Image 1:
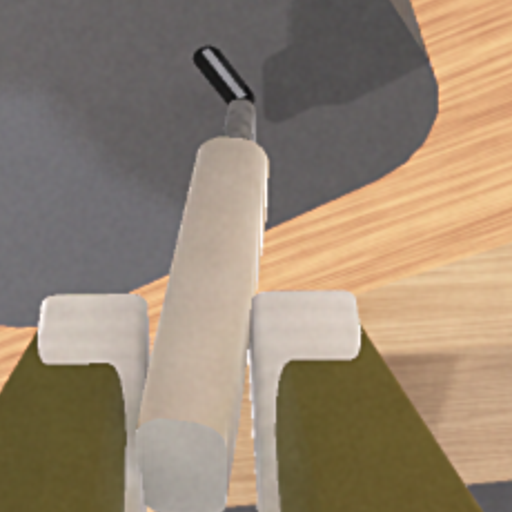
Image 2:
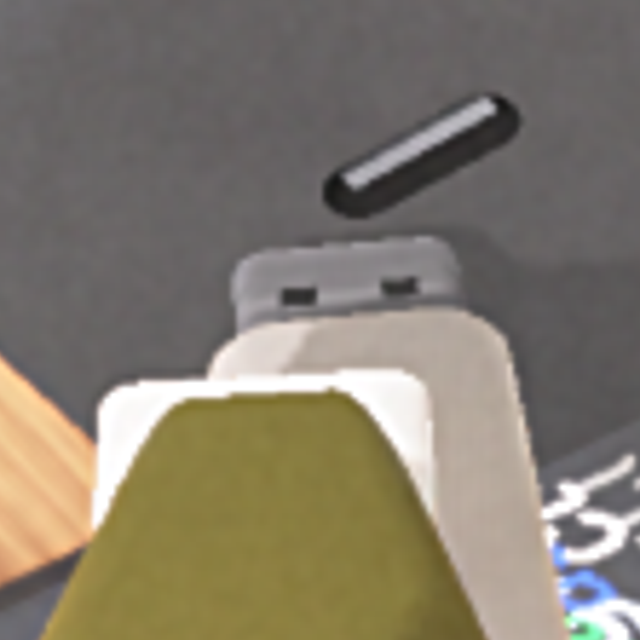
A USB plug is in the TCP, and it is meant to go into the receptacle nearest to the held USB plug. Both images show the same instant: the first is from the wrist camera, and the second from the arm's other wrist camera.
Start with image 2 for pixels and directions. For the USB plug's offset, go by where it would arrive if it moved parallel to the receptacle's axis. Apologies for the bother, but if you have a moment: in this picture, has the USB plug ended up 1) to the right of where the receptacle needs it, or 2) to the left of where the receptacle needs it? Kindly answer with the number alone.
2
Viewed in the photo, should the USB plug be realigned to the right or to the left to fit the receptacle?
Right
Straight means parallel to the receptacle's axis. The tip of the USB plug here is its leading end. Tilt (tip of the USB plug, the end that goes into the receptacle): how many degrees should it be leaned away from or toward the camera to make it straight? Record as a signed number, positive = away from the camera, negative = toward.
-8.7°
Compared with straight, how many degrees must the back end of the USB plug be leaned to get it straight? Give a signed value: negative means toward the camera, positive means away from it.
+8.7°
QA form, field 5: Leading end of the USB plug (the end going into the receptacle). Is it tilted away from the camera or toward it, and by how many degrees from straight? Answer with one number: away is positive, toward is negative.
8.7°
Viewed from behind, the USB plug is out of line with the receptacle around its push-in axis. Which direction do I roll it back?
Counterclockwise
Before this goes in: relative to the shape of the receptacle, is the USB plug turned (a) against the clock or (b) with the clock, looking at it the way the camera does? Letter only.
b
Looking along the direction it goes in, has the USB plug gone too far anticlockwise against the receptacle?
No
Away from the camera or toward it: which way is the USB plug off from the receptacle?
away
